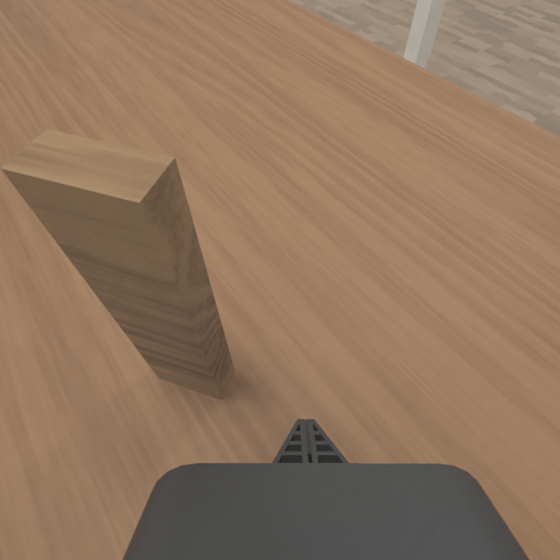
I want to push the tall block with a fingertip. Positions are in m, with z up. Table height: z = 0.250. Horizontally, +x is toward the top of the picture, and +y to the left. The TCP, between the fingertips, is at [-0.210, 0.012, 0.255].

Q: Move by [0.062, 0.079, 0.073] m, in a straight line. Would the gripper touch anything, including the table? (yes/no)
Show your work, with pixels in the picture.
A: Path of the gripper's tip: [305, 424] to [98, 204]
Height above the table: 0.005 m to 0.078 m
After 0.045 m, a finger hits the tall block at [206, 363].
Answer: yes
